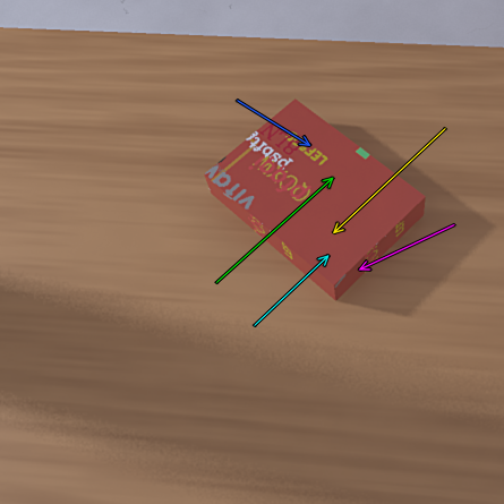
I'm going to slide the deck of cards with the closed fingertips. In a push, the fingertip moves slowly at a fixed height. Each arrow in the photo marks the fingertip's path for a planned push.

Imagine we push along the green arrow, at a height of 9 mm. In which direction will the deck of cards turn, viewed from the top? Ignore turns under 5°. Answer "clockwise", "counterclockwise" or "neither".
neither
